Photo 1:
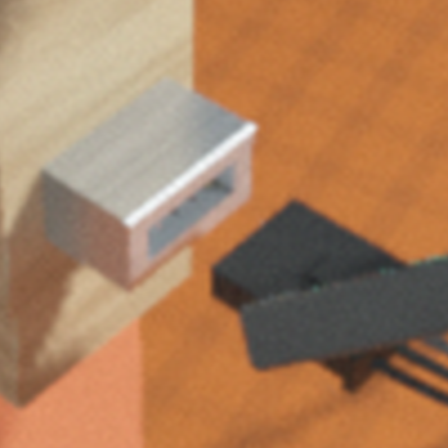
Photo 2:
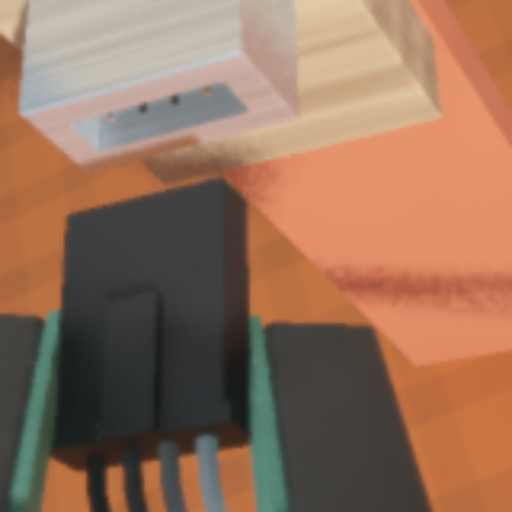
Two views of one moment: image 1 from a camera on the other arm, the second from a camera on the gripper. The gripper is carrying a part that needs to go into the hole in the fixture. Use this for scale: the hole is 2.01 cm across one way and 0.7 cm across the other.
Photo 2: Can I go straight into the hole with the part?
Yes. It's lined up and straight, so push it straight in.
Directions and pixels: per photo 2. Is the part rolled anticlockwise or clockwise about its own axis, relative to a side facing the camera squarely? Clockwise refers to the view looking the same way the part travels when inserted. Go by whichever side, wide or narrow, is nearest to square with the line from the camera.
Anticlockwise
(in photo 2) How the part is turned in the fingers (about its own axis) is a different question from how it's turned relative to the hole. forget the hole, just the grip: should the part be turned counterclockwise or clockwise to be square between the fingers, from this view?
clockwise
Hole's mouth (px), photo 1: [192, 210]
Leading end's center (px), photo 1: [251, 245]
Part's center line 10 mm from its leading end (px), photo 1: [304, 277]
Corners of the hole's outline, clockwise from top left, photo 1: [147, 228], [235, 159], [234, 192], [148, 261]
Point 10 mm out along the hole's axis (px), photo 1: [242, 240]
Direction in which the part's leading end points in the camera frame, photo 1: [-0.71, -0.49, 0.50]
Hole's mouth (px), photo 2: [158, 118]
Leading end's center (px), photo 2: [155, 207]
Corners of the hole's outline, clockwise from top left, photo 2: [68, 124], [223, 81], [250, 111], [98, 151]
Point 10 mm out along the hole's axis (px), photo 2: [156, 194]
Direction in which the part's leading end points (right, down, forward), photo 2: [0.03, -0.84, 0.54]
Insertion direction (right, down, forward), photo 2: [0.03, -0.84, 0.54]
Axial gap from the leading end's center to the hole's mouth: 11.8 mm
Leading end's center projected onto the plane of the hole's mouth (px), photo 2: [158, 117]
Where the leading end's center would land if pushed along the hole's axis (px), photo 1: [192, 209]
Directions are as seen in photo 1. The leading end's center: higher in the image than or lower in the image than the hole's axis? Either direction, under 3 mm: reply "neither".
neither
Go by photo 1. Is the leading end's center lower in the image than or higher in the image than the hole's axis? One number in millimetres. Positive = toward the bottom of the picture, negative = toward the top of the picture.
-0.1
